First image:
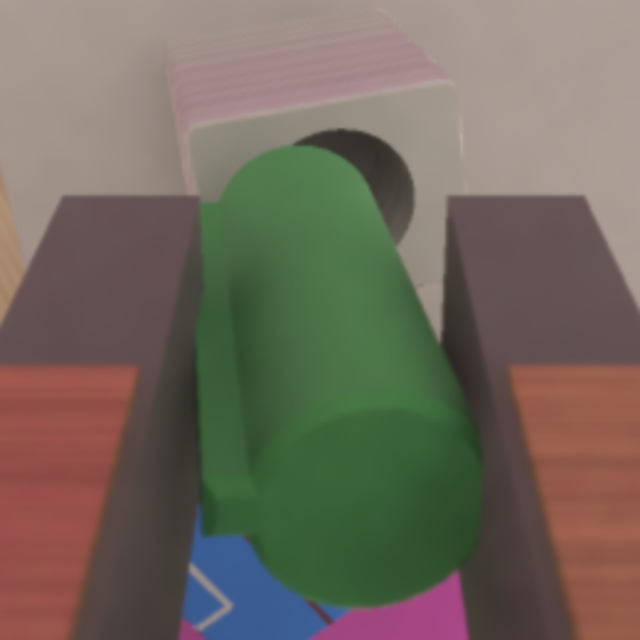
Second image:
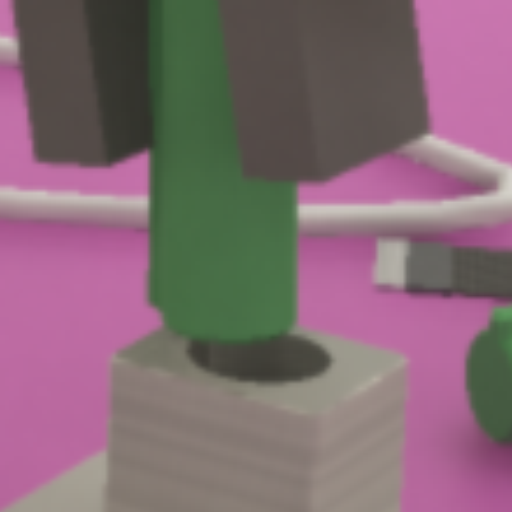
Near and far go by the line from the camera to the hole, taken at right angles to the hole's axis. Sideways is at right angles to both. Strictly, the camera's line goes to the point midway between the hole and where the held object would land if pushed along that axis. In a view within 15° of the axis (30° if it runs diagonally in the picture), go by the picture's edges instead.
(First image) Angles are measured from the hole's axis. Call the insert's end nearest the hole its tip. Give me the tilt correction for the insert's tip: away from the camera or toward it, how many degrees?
Toward the camera, 4°
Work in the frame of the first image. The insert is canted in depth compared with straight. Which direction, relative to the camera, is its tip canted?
Away from the camera
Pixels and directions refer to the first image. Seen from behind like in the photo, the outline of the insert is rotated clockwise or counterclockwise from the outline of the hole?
clockwise
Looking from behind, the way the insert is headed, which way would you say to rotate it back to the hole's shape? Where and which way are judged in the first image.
Counterclockwise.
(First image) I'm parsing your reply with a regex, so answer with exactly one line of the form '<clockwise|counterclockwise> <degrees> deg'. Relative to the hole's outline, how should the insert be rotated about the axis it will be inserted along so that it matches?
counterclockwise 10 deg
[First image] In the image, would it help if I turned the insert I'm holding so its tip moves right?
No
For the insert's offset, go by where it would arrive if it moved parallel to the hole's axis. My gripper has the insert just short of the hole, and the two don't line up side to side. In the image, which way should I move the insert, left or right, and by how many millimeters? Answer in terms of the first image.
Right, 4 mm
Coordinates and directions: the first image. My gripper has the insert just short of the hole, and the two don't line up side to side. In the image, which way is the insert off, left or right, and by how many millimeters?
Left, 4 mm
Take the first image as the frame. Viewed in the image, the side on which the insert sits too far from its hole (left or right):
Left
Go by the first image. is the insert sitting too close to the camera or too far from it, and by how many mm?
too close to the camera, 2 mm
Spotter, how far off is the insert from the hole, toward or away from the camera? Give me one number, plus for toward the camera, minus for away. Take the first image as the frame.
+2 mm
